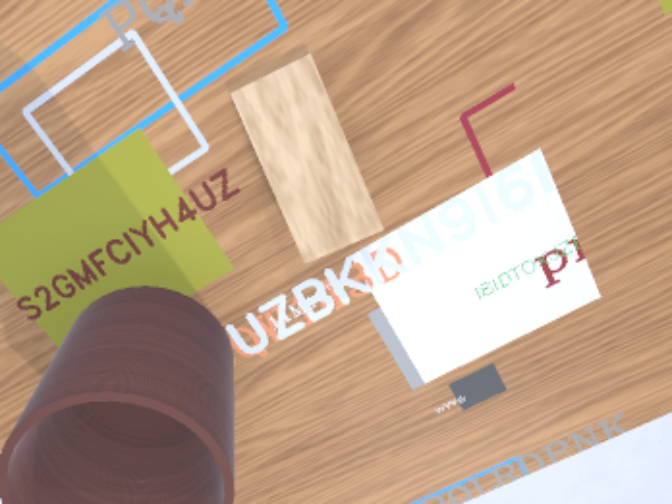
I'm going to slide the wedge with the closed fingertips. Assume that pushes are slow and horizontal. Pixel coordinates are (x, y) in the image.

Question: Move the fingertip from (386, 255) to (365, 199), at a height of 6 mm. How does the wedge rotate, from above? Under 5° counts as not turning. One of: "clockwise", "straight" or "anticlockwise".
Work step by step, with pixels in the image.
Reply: In the image, it goes mostly up.
The center of mass is at (314, 180).
The push's line passes right of the center of mass.
Pushing up, right of the center of mass, turns it counterclockwise.
Answer: anticlockwise
